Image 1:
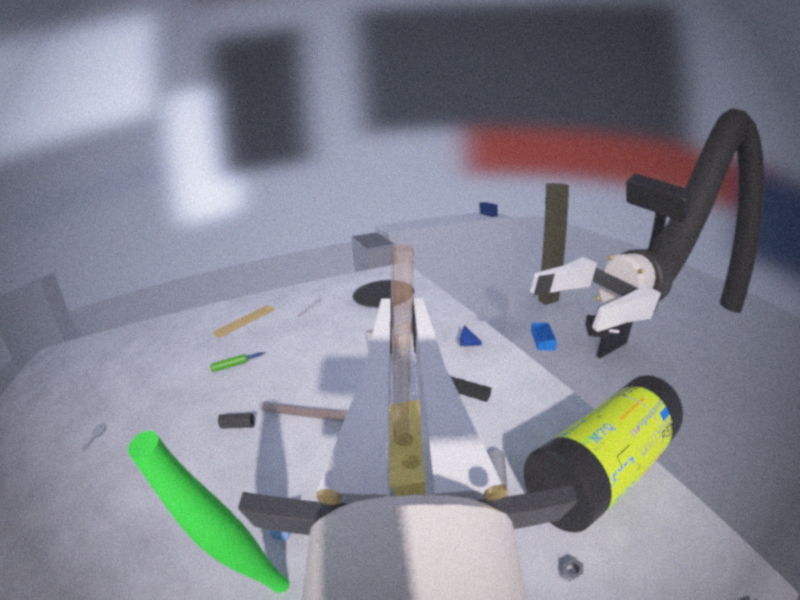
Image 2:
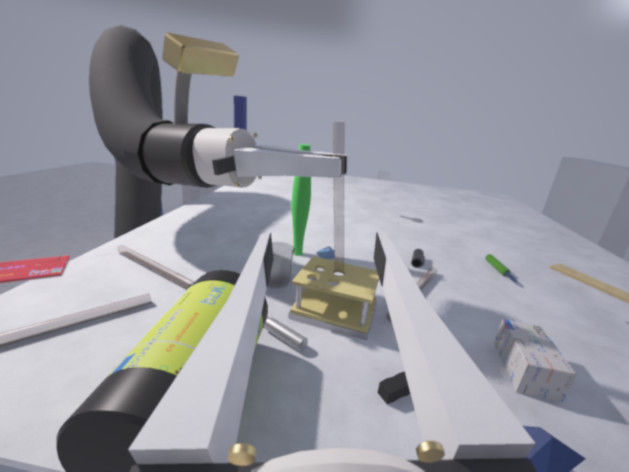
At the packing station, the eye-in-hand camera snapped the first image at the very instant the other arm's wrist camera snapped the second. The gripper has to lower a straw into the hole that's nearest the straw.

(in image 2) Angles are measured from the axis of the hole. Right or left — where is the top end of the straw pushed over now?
It is pushed over to the left.
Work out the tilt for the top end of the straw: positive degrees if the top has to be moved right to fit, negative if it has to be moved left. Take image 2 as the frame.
+6°
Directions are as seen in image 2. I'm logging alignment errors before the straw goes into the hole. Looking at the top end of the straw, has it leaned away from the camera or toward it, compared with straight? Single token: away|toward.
toward
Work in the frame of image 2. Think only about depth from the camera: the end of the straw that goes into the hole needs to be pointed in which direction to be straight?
Toward the camera
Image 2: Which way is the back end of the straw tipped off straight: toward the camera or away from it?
The back end is tipped toward the camera.
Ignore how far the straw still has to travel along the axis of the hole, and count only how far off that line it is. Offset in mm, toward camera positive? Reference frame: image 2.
-3 mm
